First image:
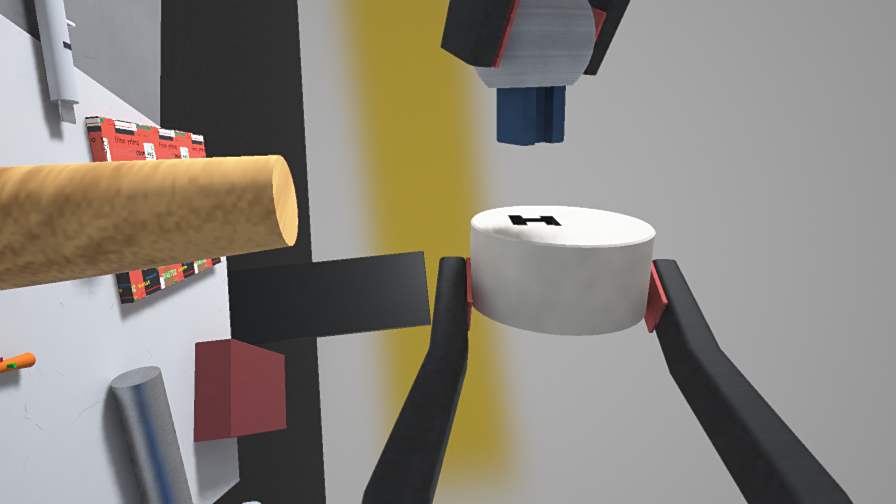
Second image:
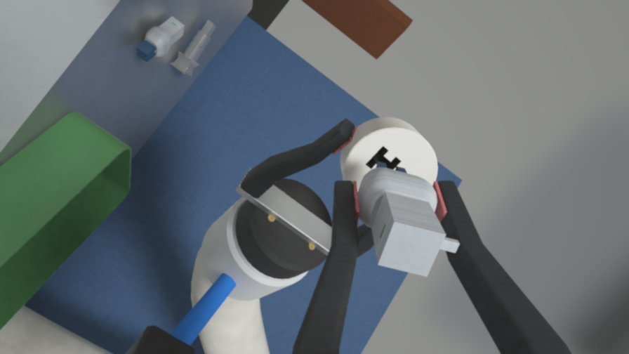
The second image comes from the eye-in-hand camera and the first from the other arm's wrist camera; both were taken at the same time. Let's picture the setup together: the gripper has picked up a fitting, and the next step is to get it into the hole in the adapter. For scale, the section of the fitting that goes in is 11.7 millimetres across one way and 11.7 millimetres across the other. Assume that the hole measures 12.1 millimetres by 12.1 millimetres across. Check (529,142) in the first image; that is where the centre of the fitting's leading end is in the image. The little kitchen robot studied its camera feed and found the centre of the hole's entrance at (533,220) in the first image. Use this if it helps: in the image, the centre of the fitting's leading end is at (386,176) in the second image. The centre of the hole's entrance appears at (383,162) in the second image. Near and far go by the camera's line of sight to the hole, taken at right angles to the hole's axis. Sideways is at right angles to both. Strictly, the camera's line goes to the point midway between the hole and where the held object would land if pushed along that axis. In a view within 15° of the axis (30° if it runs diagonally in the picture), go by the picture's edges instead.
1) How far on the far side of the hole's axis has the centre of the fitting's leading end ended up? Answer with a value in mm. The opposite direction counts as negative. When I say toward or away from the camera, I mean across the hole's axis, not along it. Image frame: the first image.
-1
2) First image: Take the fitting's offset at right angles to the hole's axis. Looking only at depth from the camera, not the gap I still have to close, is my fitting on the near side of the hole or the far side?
It's on the near side.
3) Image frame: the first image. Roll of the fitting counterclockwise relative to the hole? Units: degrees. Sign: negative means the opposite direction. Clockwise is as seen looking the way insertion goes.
25.7
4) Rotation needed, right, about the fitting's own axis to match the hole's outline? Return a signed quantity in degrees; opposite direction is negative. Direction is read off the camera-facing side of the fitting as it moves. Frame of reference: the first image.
-25.7
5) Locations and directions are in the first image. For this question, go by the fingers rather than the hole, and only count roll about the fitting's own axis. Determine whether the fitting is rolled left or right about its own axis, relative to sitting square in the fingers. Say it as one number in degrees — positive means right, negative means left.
-13.7
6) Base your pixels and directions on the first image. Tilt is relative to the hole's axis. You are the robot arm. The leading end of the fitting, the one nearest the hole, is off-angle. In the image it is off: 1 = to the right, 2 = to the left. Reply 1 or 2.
1
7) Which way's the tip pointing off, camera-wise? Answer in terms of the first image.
Away from the camera.
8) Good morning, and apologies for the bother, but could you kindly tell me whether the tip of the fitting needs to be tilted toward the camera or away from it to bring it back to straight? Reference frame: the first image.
Toward
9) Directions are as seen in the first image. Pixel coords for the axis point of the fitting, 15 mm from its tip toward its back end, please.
(530,77)
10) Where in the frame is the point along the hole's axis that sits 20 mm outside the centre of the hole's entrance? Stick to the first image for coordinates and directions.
(538,140)
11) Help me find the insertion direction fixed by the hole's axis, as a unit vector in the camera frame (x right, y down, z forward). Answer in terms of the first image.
[-0.02, 0.96, 0.27]
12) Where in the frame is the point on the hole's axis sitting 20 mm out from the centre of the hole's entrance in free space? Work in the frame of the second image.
(391,179)
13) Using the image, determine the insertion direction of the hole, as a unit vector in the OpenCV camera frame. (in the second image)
[0.00, -0.38, 0.92]
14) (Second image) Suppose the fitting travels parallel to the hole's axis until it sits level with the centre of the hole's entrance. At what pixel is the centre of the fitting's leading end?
(379,160)
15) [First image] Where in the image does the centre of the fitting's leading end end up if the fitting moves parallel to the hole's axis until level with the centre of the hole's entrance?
(525,220)
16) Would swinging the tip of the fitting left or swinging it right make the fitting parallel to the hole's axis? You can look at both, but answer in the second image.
Left
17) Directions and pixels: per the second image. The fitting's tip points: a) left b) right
b
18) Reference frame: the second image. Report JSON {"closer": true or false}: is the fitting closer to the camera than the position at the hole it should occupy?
{"closer": true}
